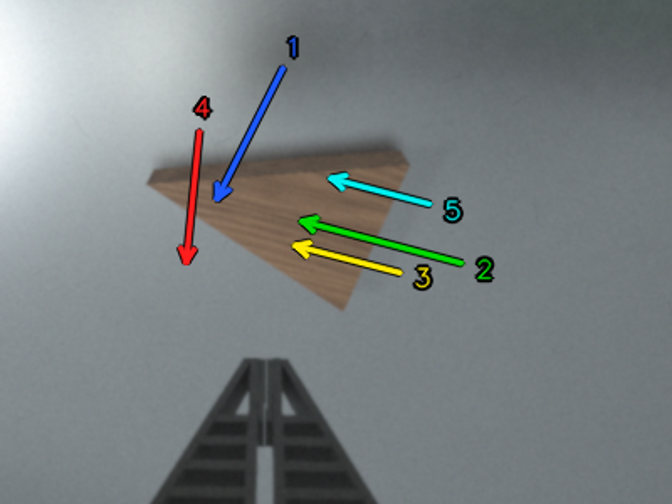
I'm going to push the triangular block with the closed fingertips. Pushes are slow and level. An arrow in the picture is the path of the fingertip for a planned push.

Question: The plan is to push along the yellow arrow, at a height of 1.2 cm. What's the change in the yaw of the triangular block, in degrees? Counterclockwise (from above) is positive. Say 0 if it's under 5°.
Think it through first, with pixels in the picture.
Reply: The push goes from [399, 272] to [295, 245].
In the picture, it goes mostly left.
The center of mass is at [299, 216].
The push's line passes below the center of mass.
Pushing left, below the center of mass, turns it clockwise.
Answer: -21
